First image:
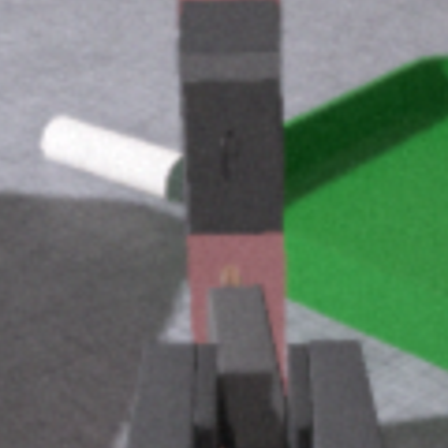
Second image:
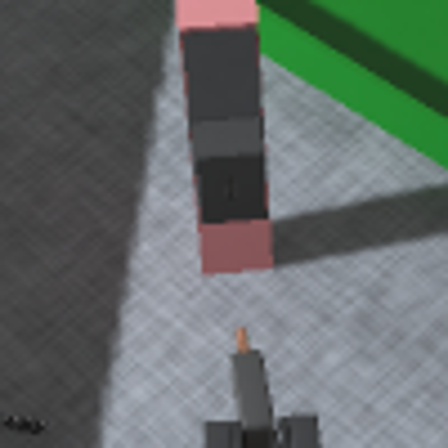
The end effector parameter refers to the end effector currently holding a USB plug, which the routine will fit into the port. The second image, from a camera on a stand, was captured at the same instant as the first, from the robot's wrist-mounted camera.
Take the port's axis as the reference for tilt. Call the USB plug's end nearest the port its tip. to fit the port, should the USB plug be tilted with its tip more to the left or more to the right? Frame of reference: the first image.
right
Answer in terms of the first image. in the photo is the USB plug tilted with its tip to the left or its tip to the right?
left
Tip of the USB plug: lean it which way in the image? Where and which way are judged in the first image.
Right
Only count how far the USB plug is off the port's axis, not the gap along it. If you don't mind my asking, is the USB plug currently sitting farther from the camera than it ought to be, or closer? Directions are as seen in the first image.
farther
